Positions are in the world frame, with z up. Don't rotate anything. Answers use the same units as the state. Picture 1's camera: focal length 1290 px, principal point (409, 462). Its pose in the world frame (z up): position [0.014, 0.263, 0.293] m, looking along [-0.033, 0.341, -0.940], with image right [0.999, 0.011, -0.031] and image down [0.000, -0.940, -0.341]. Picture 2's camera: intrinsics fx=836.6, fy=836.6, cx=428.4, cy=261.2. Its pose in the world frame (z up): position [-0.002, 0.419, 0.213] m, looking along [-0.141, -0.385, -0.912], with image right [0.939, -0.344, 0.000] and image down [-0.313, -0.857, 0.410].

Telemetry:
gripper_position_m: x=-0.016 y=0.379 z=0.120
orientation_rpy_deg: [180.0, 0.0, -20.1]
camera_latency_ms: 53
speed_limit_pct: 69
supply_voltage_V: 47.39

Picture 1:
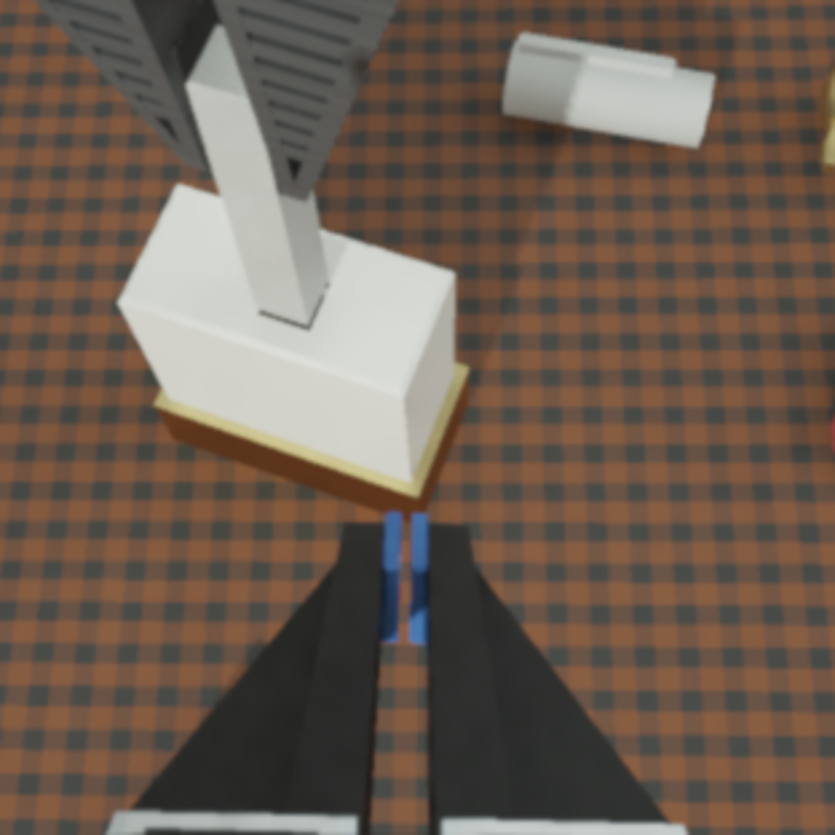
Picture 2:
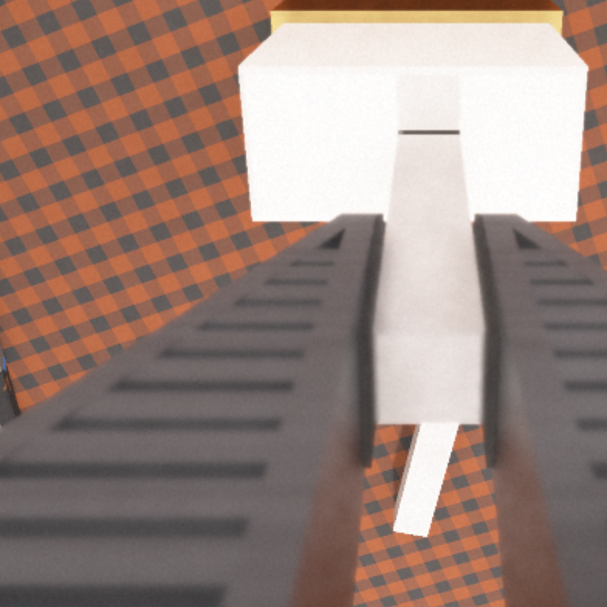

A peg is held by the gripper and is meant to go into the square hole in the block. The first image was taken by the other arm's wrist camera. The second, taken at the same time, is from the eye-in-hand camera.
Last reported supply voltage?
47.39 V
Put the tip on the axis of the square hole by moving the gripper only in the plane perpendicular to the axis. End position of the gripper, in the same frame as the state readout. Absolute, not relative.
x=-0.016 y=0.379 z=0.120
